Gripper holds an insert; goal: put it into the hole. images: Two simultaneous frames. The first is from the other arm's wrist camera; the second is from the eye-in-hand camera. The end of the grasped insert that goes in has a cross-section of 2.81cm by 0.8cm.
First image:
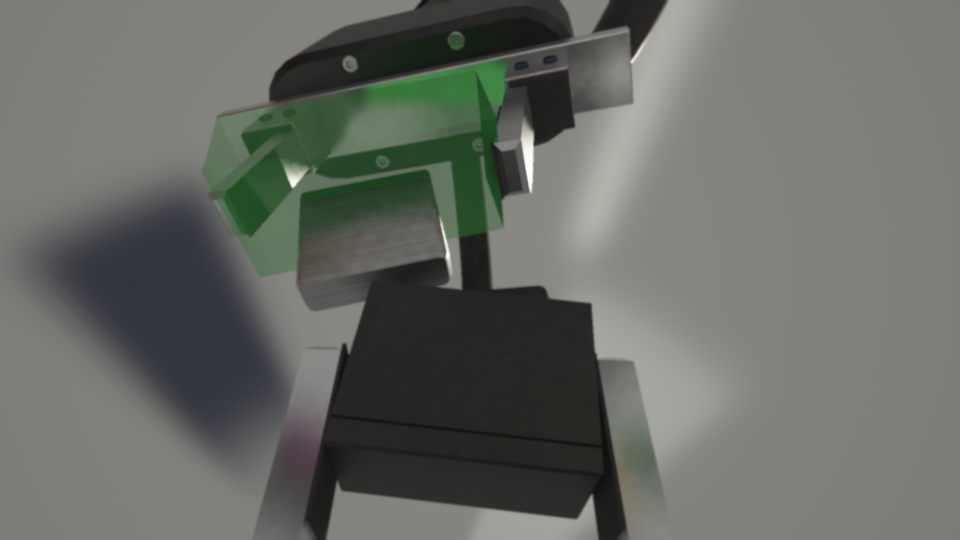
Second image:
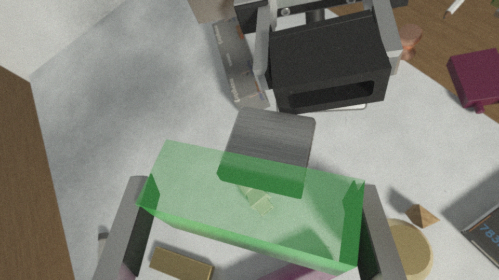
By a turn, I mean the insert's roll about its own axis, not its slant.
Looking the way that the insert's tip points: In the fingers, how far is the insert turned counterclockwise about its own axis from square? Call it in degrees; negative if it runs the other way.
9
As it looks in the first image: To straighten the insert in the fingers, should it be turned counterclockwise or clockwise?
counterclockwise
